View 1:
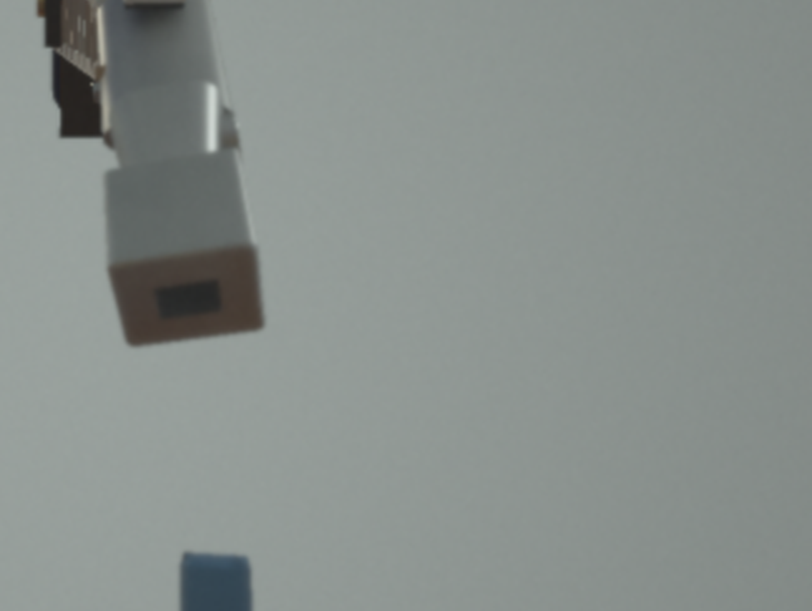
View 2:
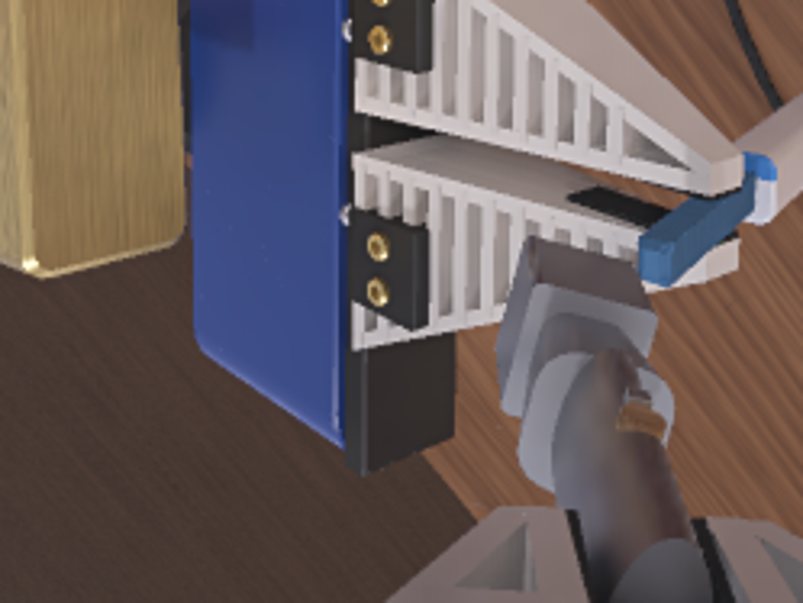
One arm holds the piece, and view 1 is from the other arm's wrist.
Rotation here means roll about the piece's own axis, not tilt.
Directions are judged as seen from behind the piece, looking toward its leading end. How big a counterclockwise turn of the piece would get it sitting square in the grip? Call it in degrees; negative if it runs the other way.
13

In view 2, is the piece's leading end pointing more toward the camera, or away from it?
away
